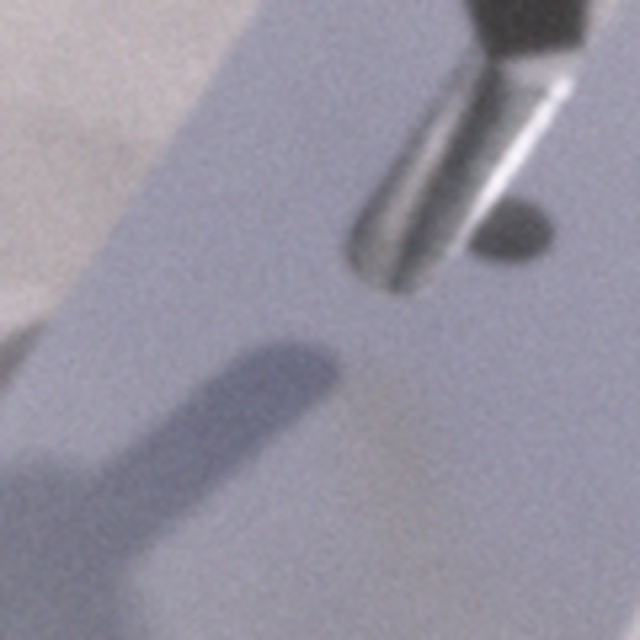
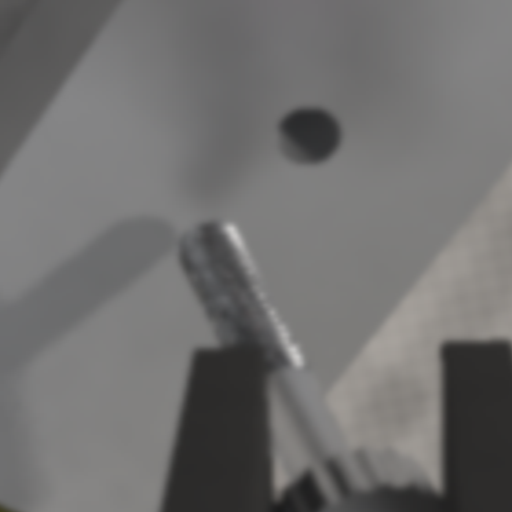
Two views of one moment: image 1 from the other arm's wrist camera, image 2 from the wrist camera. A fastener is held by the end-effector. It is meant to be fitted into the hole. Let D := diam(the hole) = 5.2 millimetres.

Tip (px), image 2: [206, 243]
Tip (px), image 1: [384, 264]
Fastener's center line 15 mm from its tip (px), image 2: [271, 370]
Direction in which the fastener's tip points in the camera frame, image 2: [-0.37, -0.54, 0.75]
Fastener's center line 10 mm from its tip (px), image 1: [465, 144]

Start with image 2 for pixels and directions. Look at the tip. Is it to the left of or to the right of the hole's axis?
Left

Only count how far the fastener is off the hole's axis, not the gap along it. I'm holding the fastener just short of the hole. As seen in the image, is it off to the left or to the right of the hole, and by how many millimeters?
To the left, 8.5 mm
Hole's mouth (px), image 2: [308, 136]

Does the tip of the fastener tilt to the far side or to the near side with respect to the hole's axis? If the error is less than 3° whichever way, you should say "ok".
Near side

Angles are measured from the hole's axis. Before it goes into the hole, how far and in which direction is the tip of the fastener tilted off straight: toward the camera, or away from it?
8° toward the camera
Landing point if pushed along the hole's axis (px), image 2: [205, 211]
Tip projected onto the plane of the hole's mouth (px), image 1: [376, 329]
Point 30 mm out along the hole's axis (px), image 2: [335, 360]
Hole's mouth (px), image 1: [504, 229]

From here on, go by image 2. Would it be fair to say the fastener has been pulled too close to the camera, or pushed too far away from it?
pushed

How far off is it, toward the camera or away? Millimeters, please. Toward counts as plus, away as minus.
-6.0 mm

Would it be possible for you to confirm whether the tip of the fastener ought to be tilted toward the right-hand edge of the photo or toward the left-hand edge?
It ought to be tilted toward the right-hand edge.
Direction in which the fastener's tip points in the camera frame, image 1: [-0.24, 0.64, 0.73]

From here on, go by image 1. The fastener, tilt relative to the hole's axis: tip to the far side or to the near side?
Far side

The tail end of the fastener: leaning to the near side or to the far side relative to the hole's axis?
Near side
